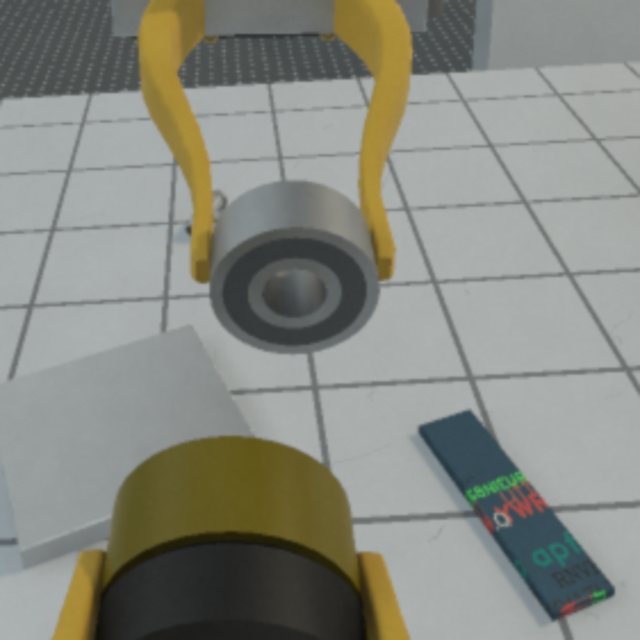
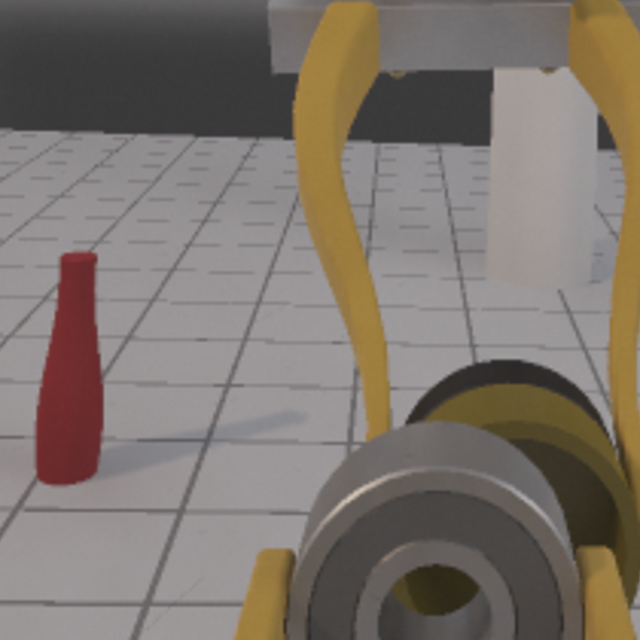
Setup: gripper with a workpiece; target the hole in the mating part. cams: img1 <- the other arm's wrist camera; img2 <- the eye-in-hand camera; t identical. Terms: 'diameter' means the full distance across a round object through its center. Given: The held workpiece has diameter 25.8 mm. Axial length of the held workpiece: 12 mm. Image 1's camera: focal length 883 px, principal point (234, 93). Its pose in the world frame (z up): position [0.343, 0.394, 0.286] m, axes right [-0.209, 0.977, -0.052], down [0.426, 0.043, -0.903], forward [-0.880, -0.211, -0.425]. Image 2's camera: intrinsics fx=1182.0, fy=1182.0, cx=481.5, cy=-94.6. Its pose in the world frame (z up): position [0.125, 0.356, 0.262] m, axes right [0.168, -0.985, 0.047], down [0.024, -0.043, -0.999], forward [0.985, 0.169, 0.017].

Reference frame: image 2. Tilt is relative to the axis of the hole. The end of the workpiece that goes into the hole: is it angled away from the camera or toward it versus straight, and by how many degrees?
Away from the camera, 3°
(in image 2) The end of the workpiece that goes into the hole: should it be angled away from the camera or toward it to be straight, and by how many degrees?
Toward the camera, 3°
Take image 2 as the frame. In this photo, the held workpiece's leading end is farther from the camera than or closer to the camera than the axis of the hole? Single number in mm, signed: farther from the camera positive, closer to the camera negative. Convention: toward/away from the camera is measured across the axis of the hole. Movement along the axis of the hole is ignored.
-14
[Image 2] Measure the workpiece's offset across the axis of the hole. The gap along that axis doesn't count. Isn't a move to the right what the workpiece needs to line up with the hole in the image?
Yes
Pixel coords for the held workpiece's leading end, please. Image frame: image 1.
(294, 294)
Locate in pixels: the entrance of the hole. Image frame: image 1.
(231, 519)
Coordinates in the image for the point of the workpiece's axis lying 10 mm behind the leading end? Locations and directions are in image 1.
(291, 250)
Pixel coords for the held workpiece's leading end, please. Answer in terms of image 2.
(435, 561)
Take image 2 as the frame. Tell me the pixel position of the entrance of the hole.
(514, 553)
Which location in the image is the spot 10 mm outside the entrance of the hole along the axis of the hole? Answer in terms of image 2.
(520, 597)
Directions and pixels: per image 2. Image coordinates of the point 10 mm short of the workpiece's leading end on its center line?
(435, 613)
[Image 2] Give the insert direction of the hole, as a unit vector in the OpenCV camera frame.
[-0.04, 0.06, 1.00]
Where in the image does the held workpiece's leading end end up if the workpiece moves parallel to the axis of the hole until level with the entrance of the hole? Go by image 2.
(436, 441)
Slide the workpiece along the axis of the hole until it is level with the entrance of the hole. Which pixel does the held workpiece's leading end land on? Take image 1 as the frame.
(307, 449)
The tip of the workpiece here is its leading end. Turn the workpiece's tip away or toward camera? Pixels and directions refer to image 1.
toward
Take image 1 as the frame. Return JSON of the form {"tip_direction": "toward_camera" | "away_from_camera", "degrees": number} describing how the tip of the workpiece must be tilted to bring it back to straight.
{"tip_direction": "toward_camera", "degrees": 3}
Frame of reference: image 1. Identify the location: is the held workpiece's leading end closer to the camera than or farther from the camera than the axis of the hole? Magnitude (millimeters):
13 mm closer
